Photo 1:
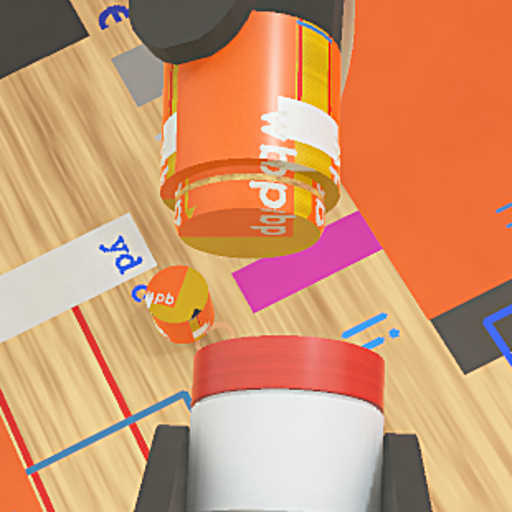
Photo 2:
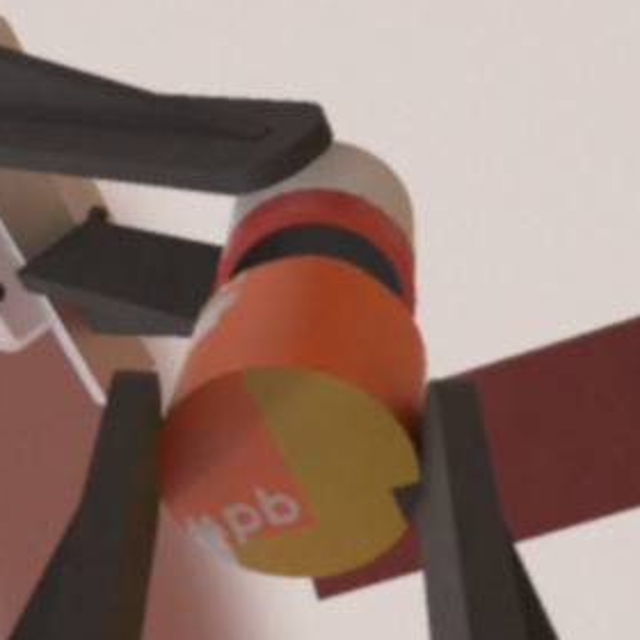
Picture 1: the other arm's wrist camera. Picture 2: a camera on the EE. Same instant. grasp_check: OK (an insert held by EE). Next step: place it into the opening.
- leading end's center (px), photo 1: (249, 235)
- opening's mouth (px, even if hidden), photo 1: (288, 363)
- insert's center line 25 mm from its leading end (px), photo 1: (251, 81)
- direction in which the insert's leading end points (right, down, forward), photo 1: [-0.02, 0.99, -0.11]
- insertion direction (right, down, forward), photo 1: [-0.05, 0.99, -0.16]
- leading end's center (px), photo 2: (313, 336)
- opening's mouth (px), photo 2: (314, 302)
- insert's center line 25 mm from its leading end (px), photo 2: (288, 460)
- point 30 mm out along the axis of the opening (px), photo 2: (302, 430)
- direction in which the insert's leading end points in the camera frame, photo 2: [0.16, -0.57, 0.81]
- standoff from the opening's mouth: 21.2 mm
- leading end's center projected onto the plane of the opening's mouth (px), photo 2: (321, 253)
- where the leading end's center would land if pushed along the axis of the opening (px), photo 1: (243, 368)
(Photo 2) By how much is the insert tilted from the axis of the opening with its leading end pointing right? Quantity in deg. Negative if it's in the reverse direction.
3
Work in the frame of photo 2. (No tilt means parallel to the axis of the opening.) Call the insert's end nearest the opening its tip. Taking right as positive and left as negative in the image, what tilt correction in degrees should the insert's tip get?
-3°
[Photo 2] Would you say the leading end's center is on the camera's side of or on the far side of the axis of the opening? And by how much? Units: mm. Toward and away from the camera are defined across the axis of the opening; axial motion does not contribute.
camera's side, 7.7 mm
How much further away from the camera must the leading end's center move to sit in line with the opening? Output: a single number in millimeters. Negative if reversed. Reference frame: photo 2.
7.7
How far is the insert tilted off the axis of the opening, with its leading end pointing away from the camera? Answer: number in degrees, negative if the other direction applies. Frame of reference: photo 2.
0
